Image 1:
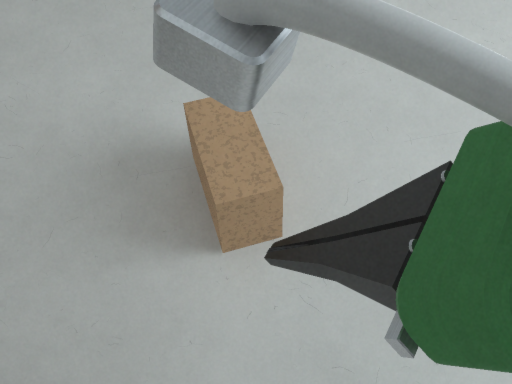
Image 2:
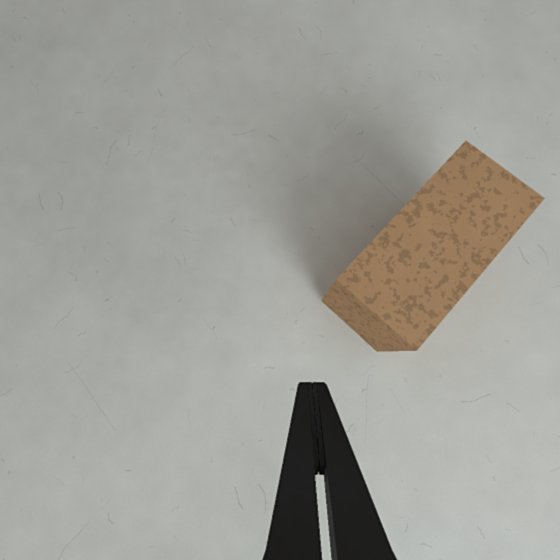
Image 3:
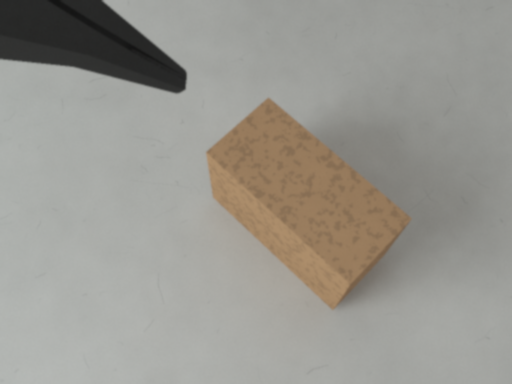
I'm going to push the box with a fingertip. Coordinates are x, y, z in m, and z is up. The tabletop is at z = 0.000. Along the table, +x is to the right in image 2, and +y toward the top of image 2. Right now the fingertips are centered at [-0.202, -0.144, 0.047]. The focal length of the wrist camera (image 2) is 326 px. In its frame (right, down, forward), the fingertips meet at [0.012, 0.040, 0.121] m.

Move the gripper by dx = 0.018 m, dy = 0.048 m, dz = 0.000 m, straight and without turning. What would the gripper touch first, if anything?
The box

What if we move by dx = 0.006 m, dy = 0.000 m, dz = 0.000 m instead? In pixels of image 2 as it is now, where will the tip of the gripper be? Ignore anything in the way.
[328, 386]

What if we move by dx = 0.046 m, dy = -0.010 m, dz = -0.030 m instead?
[407, 403]

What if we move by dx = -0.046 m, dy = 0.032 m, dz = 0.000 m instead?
[192, 302]

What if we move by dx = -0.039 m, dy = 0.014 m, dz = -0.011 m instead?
[214, 349]

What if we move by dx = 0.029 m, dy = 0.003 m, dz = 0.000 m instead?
[388, 378]

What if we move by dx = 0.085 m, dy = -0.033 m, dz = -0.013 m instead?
[532, 474]

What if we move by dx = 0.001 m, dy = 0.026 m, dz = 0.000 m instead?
[313, 316]
